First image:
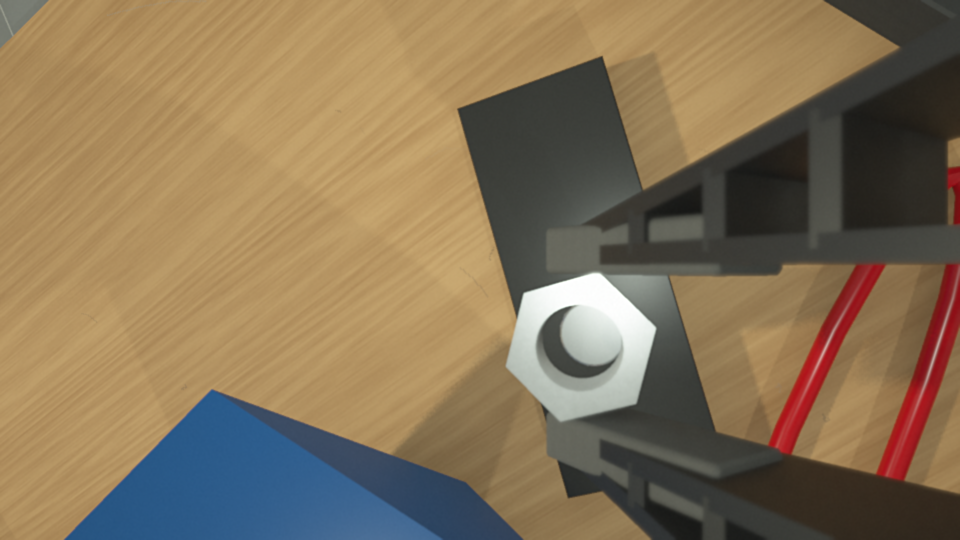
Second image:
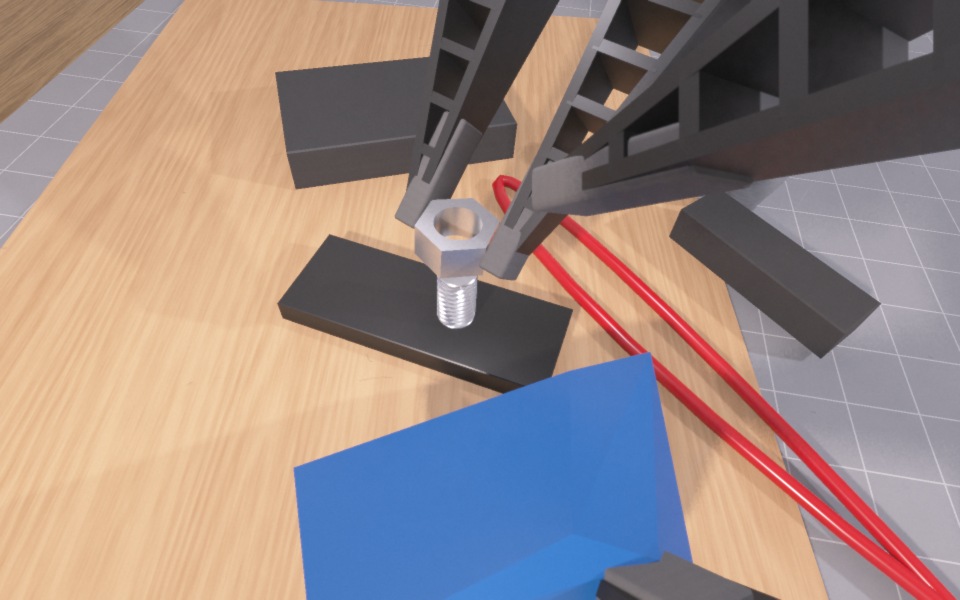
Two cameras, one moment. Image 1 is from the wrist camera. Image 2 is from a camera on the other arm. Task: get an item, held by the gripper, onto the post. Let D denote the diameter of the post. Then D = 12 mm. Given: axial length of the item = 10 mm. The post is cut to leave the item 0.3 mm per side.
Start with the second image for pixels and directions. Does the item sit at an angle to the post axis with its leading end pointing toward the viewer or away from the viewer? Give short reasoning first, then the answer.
Leading end at [455, 251]
10 mm back along its center line: [457, 223]
If it were straight, that would be at [456, 224]
The difference has a component of 1.1 px away from the viewer
At about 2.74 px/mm, that's 1.1 / 2.74 = 0.4 mm
Its rear end leans asin(0.4 / 10) = 2° that way, so its leading end points toward the viewer
Answer: Toward

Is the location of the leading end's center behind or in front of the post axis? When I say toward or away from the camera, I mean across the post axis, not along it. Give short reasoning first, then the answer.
Leading end at [455, 251], post at [457, 270]
Gap along the axis ≈ 9.0 mm
Pushed straight on, it lands at [455, 273]
Its miss has a component of 2.9 px toward the viewer
Scale that way ≈ 2.67 px/mm
Offset = 2.9 / 2.67 = 1.1 mm
Answer: In front

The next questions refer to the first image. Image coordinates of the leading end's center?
[581, 339]

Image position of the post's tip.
[593, 333]

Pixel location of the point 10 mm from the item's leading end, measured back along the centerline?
[579, 347]

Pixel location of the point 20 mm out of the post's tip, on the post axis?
[584, 348]

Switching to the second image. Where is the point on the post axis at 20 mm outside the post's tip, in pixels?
[459, 219]

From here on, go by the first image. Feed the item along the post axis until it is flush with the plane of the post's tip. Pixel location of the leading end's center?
[585, 333]
